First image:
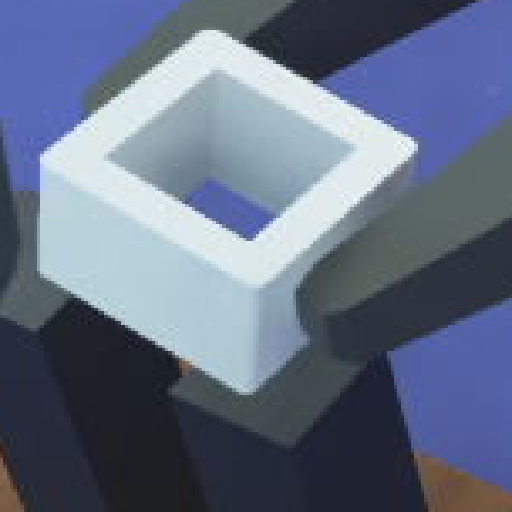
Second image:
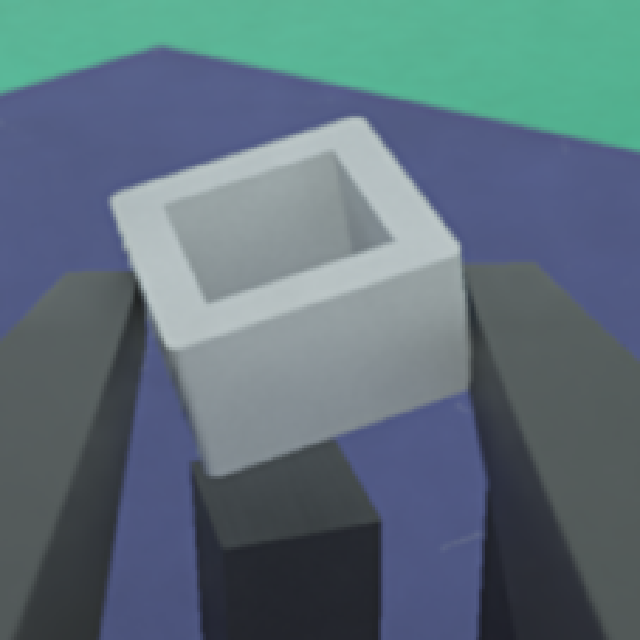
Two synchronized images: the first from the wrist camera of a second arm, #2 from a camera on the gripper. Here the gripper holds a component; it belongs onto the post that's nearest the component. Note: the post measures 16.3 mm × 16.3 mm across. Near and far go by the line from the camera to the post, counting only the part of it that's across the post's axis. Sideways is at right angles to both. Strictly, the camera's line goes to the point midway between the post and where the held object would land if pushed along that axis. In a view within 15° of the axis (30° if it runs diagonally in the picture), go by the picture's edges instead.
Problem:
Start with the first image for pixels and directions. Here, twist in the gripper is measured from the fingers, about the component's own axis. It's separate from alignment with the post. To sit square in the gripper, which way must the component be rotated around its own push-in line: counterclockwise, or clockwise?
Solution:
It must be rotated clockwise, by 17 degrees.
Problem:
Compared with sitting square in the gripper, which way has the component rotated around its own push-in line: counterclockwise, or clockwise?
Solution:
It has rotated counterclockwise, by 17 degrees.
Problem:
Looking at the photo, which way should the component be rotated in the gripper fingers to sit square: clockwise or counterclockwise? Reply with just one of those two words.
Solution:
clockwise
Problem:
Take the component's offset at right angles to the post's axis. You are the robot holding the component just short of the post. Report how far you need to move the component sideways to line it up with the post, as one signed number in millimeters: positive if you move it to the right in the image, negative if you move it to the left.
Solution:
+2.0 mm
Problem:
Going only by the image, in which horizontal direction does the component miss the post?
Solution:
Leftward
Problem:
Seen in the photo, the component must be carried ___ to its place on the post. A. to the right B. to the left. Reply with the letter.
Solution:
A
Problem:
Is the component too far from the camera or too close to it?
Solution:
Too far from the camera, by 1.7 mm.
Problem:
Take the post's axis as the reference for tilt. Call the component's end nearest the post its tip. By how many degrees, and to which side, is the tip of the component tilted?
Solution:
15° to the left
